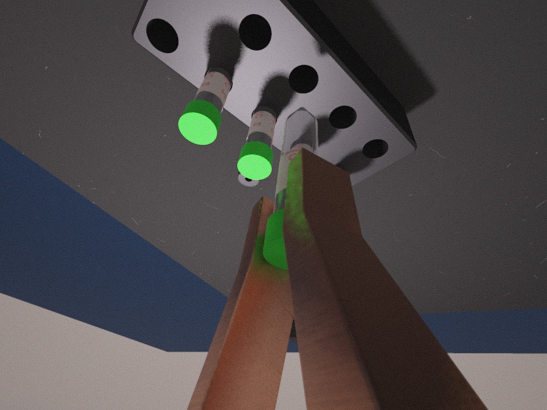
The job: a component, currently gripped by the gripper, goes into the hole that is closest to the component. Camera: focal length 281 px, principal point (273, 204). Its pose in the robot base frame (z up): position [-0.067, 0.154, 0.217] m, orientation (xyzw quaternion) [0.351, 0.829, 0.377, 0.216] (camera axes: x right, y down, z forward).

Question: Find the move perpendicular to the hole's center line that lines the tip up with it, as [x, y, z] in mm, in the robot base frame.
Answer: [0.5, 0.3, 0.0]
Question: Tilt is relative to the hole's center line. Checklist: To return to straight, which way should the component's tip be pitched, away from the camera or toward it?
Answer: The tip should be pitched 3.1° toward the camera.
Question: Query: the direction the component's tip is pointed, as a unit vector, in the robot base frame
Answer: [0.04, 0.04, -1.00]
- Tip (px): (302, 110)
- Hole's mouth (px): (303, 79)
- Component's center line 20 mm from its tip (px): (300, 133)
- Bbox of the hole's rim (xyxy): [288, 64, 318, 93]
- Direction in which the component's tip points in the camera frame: [0.10, -0.74, 0.66]
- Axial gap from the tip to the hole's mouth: 32 mm
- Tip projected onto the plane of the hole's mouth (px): (303, 78)
